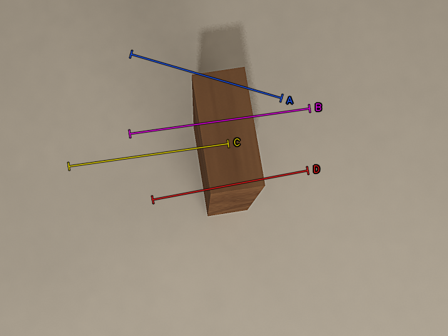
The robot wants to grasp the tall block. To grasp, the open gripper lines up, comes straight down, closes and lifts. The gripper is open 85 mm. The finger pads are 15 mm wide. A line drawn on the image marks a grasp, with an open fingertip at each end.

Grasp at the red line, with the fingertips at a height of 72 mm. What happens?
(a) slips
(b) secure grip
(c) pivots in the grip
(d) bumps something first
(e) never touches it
b
